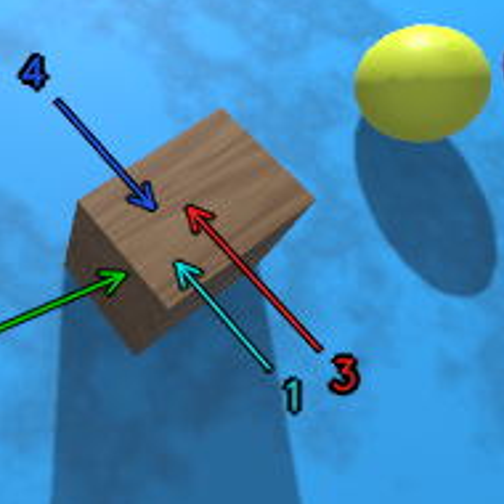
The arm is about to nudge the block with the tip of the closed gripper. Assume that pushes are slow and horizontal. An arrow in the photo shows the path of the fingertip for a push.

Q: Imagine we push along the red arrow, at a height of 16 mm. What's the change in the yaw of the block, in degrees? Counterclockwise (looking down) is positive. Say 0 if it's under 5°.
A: 27
